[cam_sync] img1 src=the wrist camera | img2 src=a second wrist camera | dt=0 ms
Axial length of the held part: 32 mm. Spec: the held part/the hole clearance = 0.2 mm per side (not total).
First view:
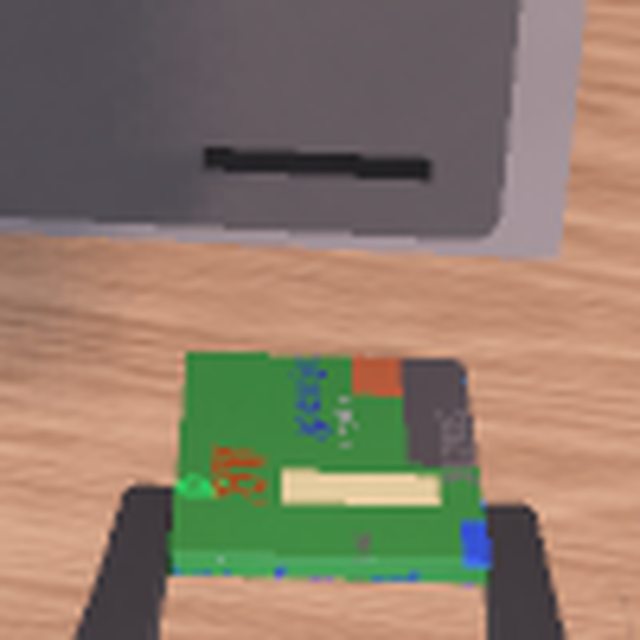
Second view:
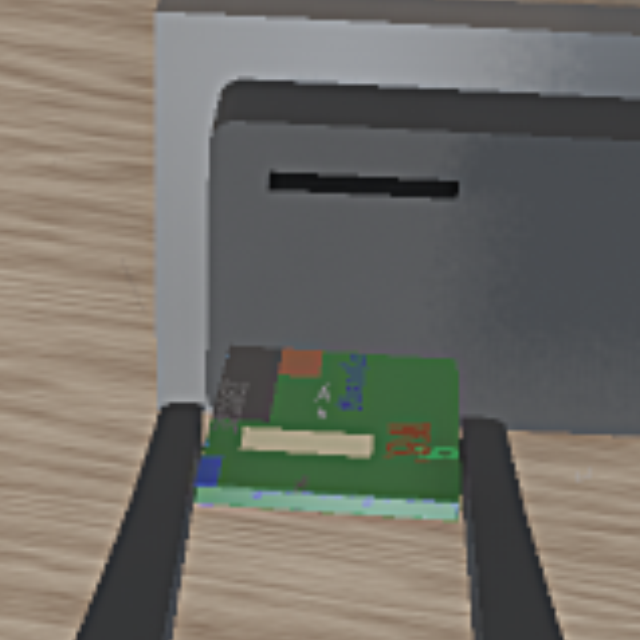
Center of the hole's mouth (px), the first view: [317, 164]
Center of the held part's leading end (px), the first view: [325, 365]
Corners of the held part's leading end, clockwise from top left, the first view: [187, 349], [464, 359], [462, 380], [186, 371]
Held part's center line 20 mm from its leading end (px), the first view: [328, 485]
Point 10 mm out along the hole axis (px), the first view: [315, 198]
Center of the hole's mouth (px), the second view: [363, 185]
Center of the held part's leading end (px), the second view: [343, 360]
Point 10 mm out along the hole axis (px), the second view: [362, 215]
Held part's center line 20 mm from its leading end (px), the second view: [333, 444]
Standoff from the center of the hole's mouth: 50 mm
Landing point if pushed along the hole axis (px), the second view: [348, 185]
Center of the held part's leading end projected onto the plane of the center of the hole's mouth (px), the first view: [335, 165]
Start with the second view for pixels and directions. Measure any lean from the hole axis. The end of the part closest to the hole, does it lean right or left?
It leans right.
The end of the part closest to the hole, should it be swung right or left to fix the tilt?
It should be swung left.
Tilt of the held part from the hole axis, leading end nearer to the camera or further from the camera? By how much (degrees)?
3° further
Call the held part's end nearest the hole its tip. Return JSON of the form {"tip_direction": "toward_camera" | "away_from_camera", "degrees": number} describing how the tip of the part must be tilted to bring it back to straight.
{"tip_direction": "toward_camera", "degrees": 3}
